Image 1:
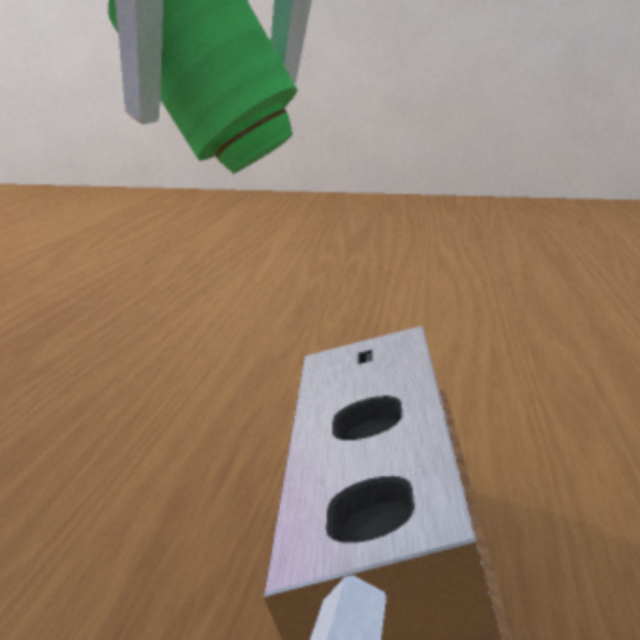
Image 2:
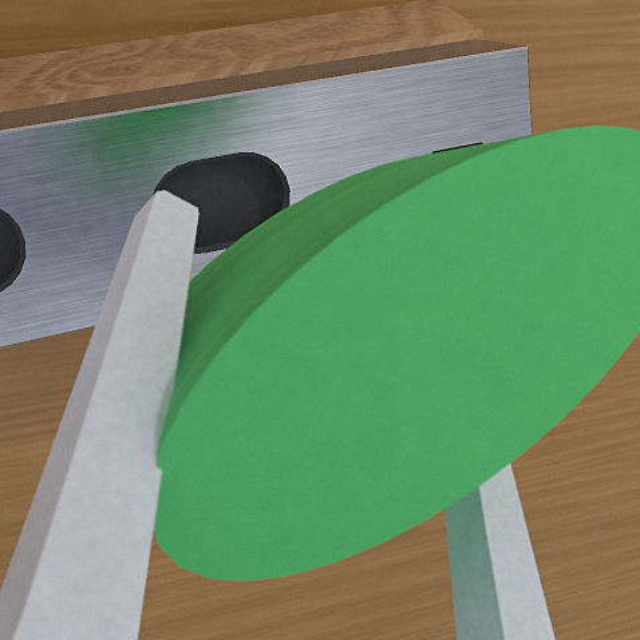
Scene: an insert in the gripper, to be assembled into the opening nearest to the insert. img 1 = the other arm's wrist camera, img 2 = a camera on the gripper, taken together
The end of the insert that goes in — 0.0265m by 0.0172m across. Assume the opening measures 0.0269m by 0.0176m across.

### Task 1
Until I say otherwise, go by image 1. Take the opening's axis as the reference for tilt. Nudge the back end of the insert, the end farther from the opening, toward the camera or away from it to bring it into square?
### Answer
Toward the camera

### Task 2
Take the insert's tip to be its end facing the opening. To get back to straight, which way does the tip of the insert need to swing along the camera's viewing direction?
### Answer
Away from the camera

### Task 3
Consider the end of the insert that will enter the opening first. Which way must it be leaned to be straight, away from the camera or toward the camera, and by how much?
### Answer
Away from the camera, 7°

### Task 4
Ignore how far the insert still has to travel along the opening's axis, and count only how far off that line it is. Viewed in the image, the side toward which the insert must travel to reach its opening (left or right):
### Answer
Right

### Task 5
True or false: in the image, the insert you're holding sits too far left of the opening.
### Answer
True

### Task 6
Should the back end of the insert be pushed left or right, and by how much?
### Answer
Right, 15°
